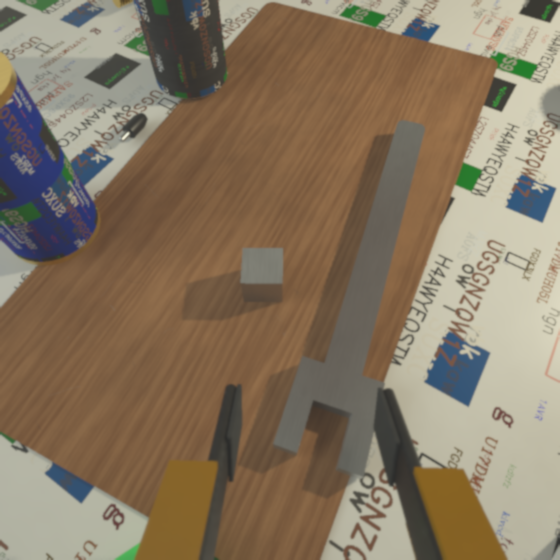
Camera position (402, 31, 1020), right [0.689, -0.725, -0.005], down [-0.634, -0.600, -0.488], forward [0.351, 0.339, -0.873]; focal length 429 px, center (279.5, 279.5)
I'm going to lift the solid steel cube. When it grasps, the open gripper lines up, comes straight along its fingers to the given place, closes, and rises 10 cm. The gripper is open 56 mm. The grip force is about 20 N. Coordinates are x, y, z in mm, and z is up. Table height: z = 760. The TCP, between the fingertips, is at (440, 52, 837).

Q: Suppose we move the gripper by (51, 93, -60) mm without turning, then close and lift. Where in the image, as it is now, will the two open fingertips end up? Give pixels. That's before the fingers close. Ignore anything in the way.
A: (207, 269) and (292, 271)

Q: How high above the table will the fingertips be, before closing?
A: 17 mm

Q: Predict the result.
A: It's held firmly, and lifts cleanly.

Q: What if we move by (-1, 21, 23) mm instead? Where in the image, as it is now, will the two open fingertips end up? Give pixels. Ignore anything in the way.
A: (196, 354) and (339, 358)

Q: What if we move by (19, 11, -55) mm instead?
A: (261, 389) and (361, 391)

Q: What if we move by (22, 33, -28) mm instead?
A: (232, 342) and (340, 345)

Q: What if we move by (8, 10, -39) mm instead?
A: (245, 397) and (354, 400)

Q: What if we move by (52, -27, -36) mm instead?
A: (356, 382) and (465, 385)

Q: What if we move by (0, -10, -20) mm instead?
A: (260, 429) and (383, 432)
